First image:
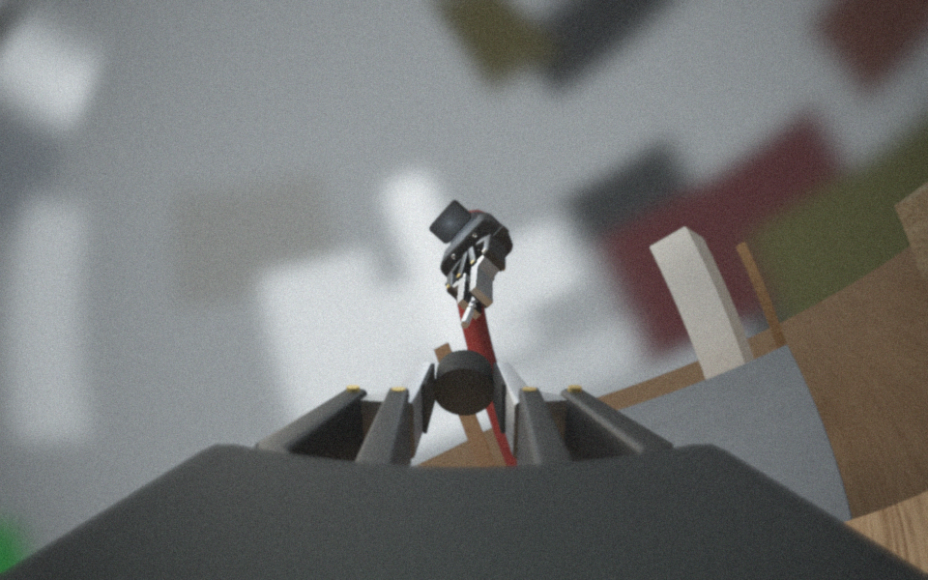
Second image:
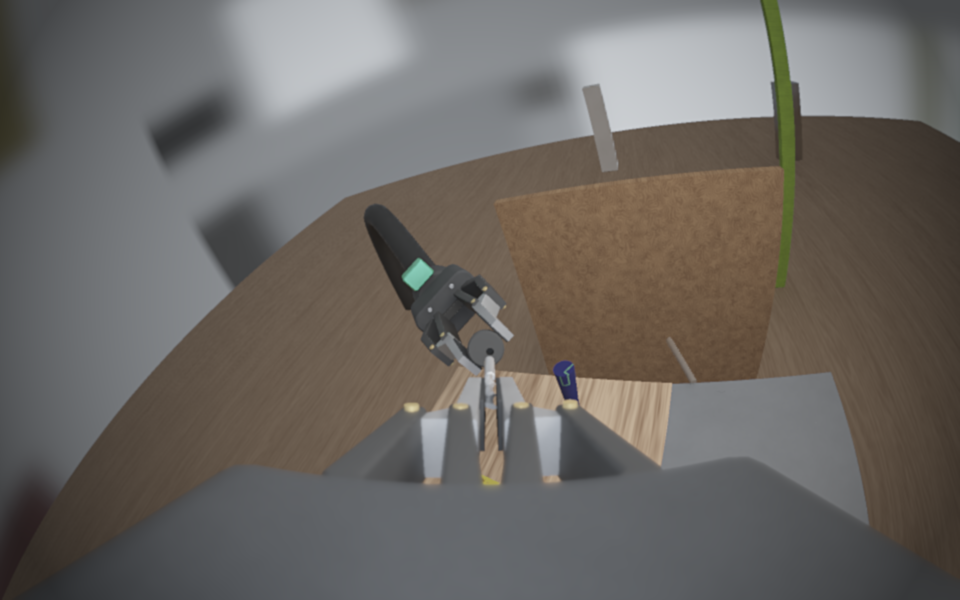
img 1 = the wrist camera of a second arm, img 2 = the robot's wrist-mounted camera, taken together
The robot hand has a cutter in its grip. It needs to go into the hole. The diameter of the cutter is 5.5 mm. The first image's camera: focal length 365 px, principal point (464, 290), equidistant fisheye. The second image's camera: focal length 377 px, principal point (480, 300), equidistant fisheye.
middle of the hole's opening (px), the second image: (490, 351)

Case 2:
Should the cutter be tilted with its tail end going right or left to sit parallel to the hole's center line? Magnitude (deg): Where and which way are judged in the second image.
0°
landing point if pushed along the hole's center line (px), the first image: (461, 375)
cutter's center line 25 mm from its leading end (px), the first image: (469, 312)
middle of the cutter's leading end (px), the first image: (464, 324)
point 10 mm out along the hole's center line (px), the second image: (490, 353)
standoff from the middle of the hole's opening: 56.3 mm
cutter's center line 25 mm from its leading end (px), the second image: (489, 375)
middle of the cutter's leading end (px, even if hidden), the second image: (489, 360)
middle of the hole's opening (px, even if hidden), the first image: (462, 377)
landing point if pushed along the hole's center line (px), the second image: (489, 349)

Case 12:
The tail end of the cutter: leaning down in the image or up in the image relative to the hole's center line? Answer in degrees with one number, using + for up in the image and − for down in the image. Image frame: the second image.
-10
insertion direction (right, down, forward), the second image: [0.02, 0.02, 1.00]

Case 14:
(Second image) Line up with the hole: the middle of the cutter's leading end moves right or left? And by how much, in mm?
0.5 mm right
